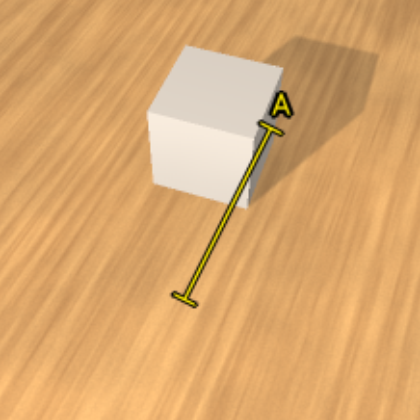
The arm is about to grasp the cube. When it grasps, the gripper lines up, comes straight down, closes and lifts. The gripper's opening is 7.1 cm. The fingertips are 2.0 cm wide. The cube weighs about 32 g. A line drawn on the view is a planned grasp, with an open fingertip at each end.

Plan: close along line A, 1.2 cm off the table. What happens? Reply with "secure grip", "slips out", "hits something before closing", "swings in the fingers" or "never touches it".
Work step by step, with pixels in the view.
Open fingertips: (184, 299) and (270, 128)
Way in: a finger hits the cube at (249, 69).
Answer: hits something before closing
